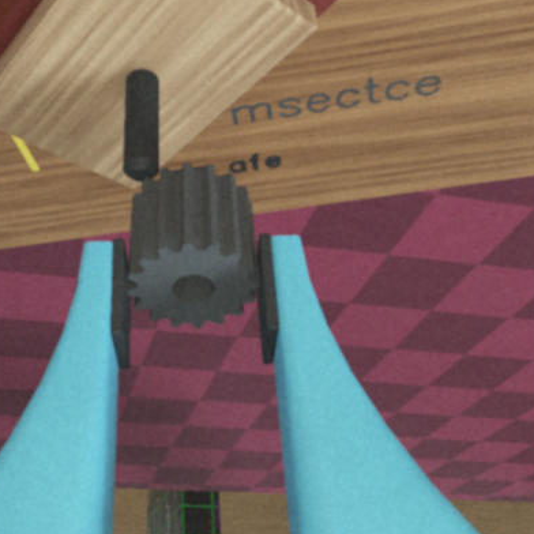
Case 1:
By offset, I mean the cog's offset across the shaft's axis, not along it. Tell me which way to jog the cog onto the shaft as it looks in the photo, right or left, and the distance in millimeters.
Left, 9.4 millimeters
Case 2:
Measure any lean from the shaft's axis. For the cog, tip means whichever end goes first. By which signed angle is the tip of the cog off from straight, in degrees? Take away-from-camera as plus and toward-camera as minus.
+9°
